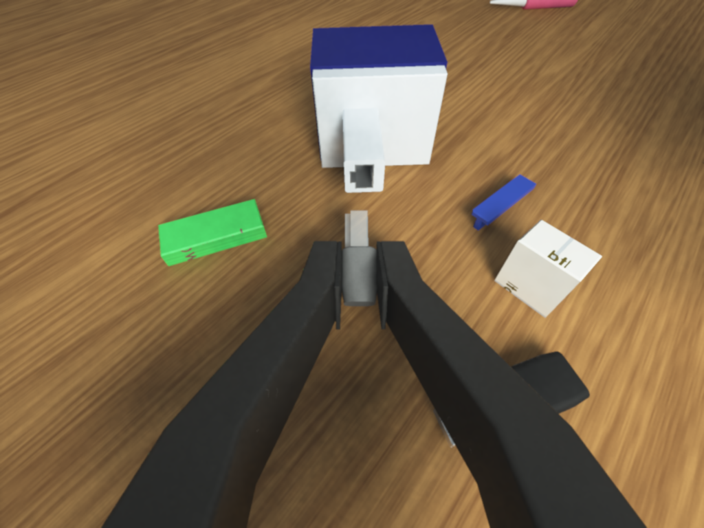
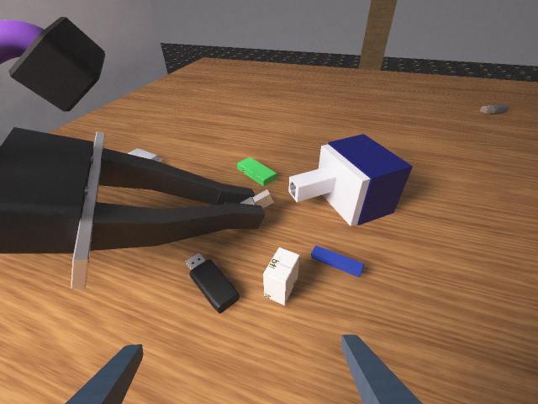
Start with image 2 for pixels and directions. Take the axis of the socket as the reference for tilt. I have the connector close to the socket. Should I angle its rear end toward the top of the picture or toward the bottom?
Top
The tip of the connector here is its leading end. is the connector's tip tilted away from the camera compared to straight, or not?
no
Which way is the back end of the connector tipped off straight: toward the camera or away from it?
The back end is tipped away from the camera.
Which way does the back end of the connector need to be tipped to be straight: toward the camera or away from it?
The back end needs to be tipped toward the camera.
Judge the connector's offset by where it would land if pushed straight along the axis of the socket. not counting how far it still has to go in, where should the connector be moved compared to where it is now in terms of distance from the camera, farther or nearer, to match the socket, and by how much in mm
nearer, 4.3 mm
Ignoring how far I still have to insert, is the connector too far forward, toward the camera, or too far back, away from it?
It's too far back.
